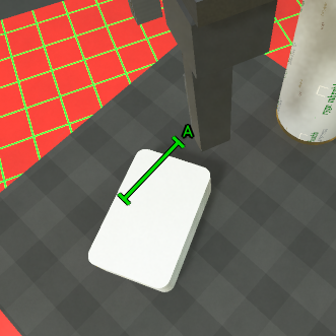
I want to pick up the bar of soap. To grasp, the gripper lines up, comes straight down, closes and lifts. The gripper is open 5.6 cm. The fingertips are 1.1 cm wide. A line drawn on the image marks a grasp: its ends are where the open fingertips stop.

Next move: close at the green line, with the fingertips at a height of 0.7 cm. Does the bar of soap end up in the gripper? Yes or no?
No
